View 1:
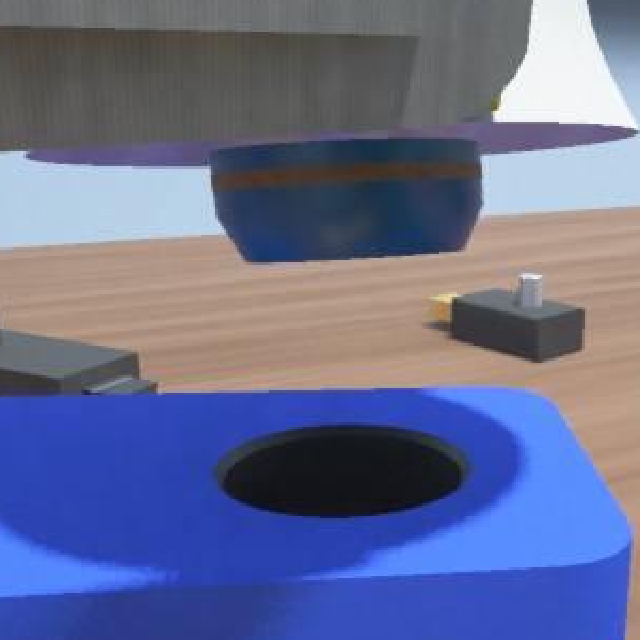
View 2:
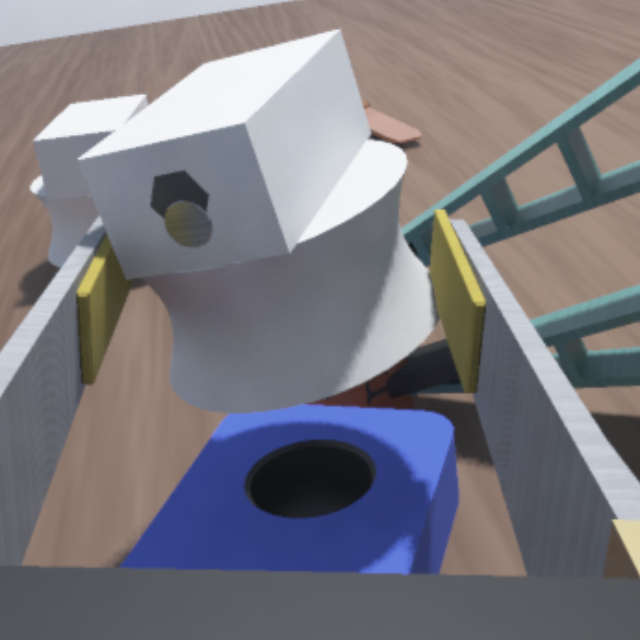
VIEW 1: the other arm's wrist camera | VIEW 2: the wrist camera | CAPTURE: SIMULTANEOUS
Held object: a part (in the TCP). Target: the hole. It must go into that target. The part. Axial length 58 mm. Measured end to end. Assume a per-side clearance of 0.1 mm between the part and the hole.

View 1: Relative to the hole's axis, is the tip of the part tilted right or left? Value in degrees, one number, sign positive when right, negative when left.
4

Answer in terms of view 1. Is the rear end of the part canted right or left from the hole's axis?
Left

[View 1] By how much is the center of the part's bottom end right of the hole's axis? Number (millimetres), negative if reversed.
1.7

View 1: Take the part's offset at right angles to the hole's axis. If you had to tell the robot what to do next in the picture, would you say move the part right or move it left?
I'd say move it left.

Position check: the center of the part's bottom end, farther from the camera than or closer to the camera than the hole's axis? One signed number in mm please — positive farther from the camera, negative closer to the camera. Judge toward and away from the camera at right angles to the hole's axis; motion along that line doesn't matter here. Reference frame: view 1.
-4.7

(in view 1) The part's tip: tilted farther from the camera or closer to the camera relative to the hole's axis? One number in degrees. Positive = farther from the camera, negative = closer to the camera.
-9
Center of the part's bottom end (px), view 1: (356, 255)
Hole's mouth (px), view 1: (345, 465)
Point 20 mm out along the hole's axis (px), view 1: (339, 278)
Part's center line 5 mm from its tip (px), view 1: (351, 200)
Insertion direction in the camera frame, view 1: [-0.04, 0.93, 0.37]
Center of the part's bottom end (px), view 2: (320, 372)
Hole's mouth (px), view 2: (309, 476)
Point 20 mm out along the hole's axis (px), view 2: (296, 389)
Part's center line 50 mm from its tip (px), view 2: (235, 130)
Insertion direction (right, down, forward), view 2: [0.14, 0.92, 0.36]
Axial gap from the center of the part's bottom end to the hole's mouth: 23.2 mm
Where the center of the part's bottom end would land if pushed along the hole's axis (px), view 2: (334, 473)
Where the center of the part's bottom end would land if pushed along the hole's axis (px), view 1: (362, 482)
